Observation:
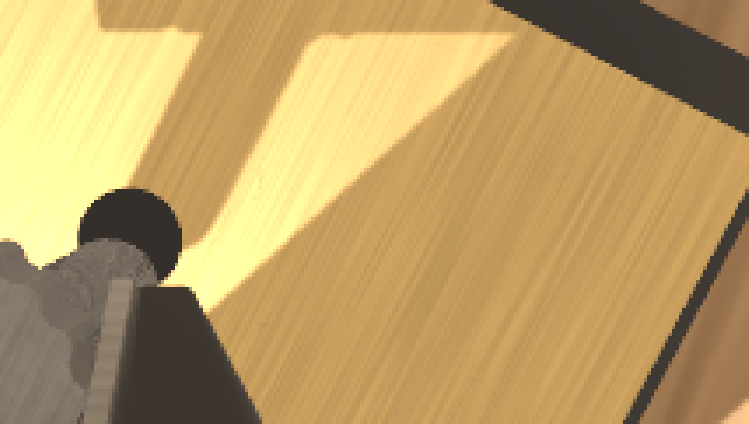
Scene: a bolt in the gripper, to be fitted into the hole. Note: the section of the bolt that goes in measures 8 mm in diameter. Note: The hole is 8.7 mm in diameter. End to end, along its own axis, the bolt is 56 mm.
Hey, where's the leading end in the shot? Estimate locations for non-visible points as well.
(110, 288)

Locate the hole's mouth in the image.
(129, 240)

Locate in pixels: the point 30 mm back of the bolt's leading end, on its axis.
(23, 343)

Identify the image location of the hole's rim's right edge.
(182, 240)

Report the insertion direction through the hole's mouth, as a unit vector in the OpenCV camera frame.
[0.00, -0.12, 0.99]

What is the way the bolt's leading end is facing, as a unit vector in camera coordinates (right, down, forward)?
[0.08, -0.12, 0.99]

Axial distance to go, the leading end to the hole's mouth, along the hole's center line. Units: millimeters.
Hard to tell from nearly end-on: roughly 0 to 17 mm. A side view would help.

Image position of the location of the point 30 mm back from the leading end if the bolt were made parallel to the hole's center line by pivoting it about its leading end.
(61, 342)

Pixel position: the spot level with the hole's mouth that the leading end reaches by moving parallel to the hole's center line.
(125, 271)

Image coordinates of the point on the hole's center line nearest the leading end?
(114, 255)

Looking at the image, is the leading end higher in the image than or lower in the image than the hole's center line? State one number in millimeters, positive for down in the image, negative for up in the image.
2.6
